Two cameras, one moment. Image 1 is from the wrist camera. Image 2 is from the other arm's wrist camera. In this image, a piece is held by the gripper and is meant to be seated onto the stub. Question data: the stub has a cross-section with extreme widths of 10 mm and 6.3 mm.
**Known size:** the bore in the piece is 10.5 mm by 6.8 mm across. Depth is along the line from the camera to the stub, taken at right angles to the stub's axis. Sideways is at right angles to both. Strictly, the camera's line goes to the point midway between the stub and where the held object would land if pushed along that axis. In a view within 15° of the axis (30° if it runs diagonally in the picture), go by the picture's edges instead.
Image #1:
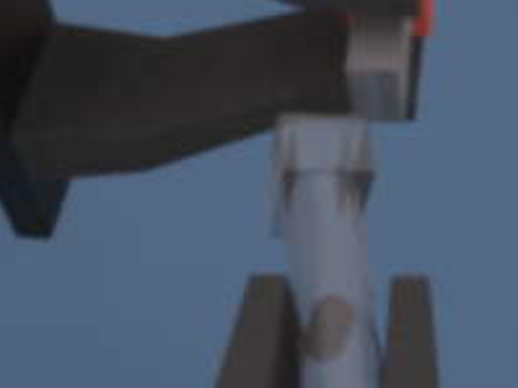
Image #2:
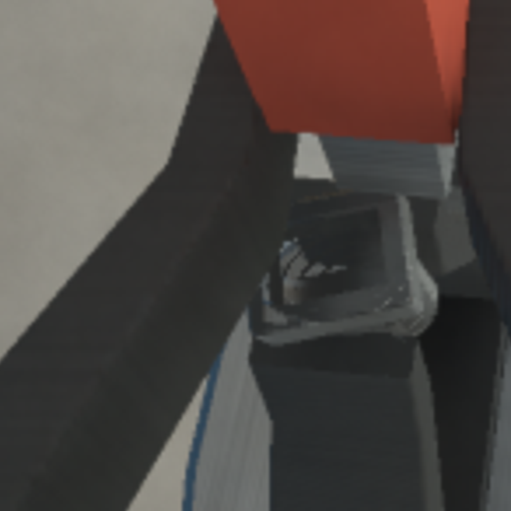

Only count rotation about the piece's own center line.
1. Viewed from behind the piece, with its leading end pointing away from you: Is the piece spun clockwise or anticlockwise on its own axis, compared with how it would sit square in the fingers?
clockwise

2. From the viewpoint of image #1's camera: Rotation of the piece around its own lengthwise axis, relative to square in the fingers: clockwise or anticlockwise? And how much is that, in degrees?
17 degrees clockwise
